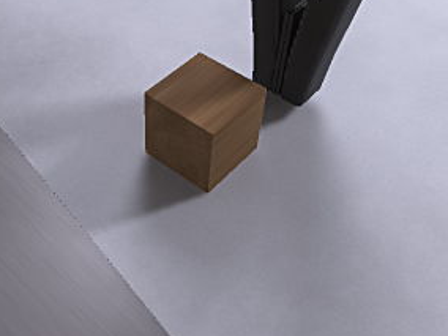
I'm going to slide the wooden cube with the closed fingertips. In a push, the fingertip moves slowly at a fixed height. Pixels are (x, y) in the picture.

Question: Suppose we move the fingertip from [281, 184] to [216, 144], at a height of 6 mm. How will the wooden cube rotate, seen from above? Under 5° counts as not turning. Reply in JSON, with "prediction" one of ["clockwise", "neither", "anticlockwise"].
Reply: {"prediction": "neither"}
